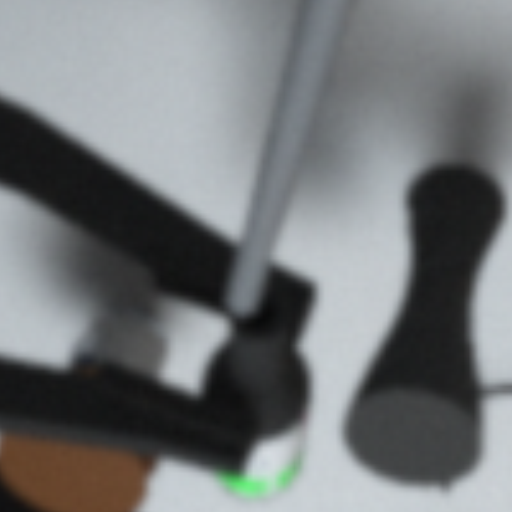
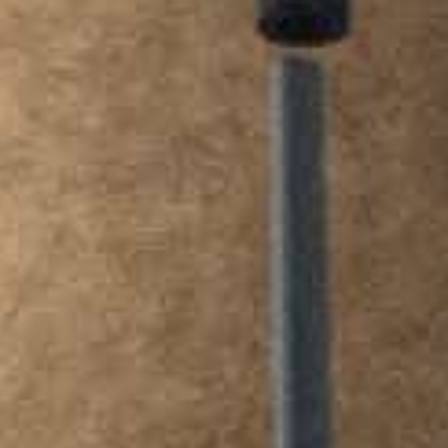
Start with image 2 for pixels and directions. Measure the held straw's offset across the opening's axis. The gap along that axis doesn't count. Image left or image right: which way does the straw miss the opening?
Image left
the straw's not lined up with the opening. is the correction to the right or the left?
to the right
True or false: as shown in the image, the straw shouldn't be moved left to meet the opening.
True
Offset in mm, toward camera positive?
2.9 mm
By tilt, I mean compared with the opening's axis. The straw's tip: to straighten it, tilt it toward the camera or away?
Away, by 6°.
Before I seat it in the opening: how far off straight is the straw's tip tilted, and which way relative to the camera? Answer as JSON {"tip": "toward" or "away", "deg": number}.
{"tip": "toward", "deg": 6}
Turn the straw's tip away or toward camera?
away
